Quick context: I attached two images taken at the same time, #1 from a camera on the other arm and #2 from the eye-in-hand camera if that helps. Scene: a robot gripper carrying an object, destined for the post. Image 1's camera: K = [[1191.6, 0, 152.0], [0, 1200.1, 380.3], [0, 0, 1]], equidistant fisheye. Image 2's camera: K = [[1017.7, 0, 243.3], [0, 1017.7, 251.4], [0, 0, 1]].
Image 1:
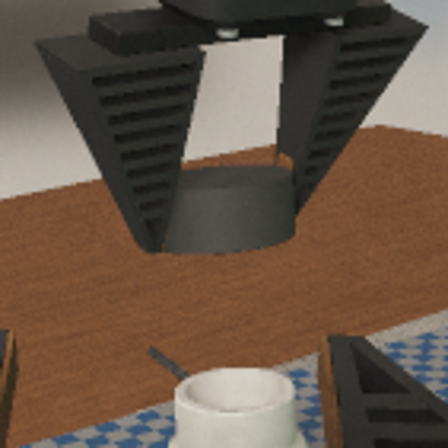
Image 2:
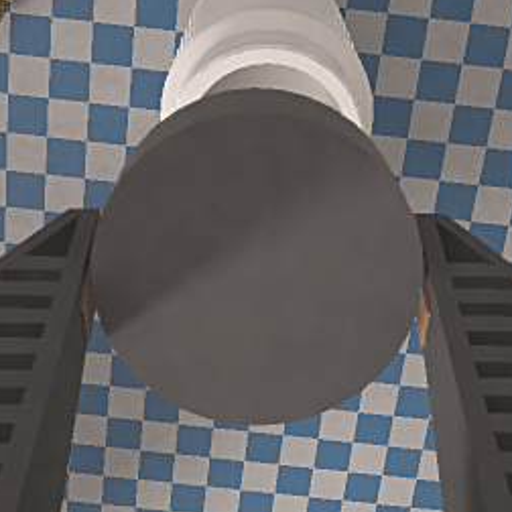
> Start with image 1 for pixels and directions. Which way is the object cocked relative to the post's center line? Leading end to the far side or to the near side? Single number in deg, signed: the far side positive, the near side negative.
-3

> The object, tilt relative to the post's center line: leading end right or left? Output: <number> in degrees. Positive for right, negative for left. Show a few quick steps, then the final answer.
Leading end at (222, 237)
10 mm back along its center line: (219, 201)
If it were straight, that would be at (220, 202)
The difference has a component of 1.1 px left
At about 3.68 px/mm, that's 1.1 / 3.68 = 0.3 mm
Its rear end leans asin(0.3 / 10) = 2° that way, so its leading end points right
So: 2
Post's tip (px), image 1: (234, 388)
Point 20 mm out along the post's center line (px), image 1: (231, 322)
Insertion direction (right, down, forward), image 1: [0.07, 0.93, 0.37]
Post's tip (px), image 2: (267, 143)
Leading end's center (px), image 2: (256, 234)
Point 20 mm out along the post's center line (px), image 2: (267, 179)
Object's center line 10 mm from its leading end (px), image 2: (256, 258)
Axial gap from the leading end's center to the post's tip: 44.7 mm
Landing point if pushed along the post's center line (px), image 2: (257, 142)
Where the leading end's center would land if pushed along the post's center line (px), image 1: (229, 390)

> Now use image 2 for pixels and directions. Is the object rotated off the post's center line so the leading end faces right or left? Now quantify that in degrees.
1 degree left

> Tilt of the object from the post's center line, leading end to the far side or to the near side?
Far side

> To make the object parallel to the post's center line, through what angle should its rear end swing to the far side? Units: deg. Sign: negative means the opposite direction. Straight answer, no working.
4
